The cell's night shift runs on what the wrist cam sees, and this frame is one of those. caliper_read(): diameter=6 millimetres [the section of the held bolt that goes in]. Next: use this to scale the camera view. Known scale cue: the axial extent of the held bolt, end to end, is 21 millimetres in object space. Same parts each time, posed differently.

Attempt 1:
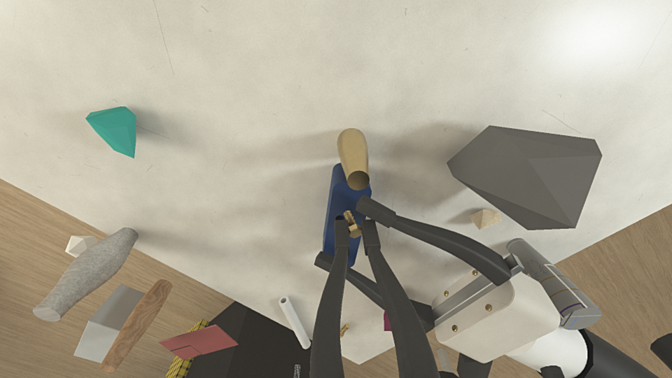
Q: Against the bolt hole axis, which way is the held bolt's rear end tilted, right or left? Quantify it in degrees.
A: 13° right
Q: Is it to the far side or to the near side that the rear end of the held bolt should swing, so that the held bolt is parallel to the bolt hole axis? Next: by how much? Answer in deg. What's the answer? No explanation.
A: 8° to the near side
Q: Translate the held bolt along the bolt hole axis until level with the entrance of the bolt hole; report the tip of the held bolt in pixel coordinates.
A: x=347, y=212
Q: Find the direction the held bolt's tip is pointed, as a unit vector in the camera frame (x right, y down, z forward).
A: [-0.25, -0.59, 0.77]

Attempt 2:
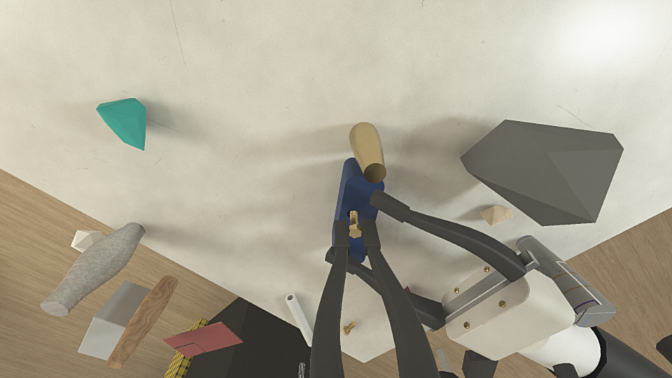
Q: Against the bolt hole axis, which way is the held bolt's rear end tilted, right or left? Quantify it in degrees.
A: 1° left
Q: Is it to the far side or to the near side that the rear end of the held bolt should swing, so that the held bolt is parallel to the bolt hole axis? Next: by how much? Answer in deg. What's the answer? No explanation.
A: 4° to the near side
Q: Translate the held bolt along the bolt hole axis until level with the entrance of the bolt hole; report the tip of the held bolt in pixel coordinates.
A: x=353, y=213
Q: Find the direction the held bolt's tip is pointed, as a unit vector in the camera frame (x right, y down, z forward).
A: [0.00, -0.57, 0.82]
